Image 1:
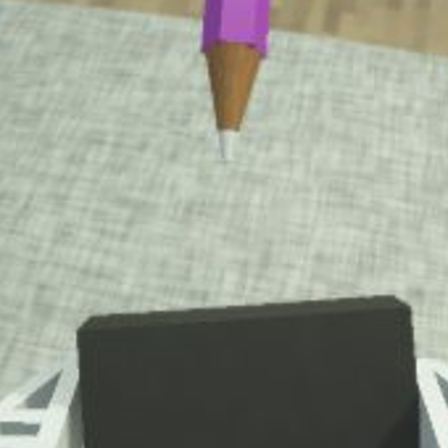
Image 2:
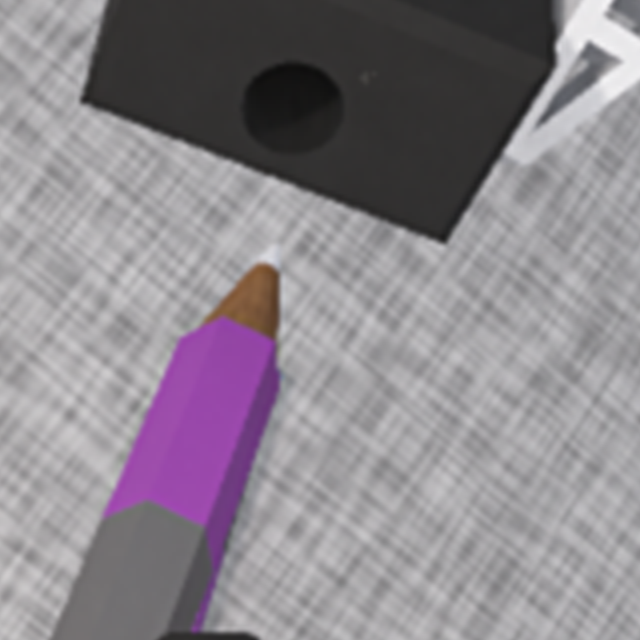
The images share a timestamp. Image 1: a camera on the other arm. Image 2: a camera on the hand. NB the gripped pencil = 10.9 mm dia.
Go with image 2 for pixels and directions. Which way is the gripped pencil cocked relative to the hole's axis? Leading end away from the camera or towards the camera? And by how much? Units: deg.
towards, 2 degrees
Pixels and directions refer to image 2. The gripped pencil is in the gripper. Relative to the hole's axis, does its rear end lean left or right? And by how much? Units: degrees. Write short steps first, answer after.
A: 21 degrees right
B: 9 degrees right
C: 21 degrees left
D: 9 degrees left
Leading end at (275, 248)
50 mm back along its center line: (138, 593)
If it were straight, that would be at (233, 599)
The difference has a component of 95.4 px left
At about 11.76 px/mm, that's 95.4 / 11.76 = 8.1 mm
Its rear end leans asin(8.1 / 50) = 9° that way, so its leading end points right
So: D
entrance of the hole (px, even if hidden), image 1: (241, 309)
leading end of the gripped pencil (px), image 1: (226, 161)
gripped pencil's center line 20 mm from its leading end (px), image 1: (234, 46)
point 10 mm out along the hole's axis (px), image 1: (236, 244)
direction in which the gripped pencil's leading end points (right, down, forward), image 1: [-0.06, 0.98, -0.19]
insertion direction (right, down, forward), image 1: [0.08, 0.99, -0.10]
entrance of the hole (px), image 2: (292, 109)
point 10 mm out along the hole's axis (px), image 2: (286, 159)
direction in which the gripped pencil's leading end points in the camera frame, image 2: [0.30, -0.74, 0.61]
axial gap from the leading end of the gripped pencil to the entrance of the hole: 23.5 mm
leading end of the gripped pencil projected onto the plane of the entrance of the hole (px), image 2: (290, 123)
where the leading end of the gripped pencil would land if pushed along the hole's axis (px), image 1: (237, 310)
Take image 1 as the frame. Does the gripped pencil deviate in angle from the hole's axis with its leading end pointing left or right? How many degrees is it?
left, 8 degrees
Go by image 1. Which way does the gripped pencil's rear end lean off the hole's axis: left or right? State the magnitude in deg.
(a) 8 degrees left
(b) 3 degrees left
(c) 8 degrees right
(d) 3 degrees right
c
